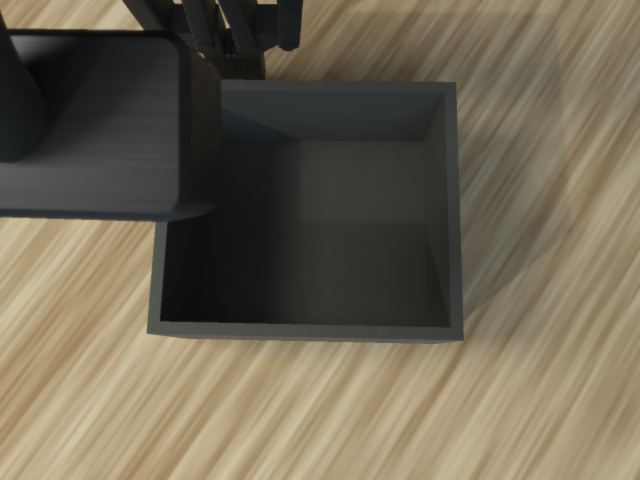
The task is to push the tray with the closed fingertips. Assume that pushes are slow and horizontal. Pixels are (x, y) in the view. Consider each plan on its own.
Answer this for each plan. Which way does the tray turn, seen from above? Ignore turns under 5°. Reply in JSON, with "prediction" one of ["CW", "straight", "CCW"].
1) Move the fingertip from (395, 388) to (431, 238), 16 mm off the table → {"prediction": "CCW"}
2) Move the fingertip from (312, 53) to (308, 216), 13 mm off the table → {"prediction": "straight"}
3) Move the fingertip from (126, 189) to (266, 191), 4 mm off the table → {"prediction": "CW"}
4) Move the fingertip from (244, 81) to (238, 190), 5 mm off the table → {"prediction": "CCW"}
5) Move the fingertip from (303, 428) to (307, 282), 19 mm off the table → {"prediction": "straight"}
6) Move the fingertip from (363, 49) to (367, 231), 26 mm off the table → {"prediction": "CW"}
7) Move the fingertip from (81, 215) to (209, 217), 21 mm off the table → {"prediction": "straight"}
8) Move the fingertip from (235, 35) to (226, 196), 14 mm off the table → {"prediction": "CCW"}
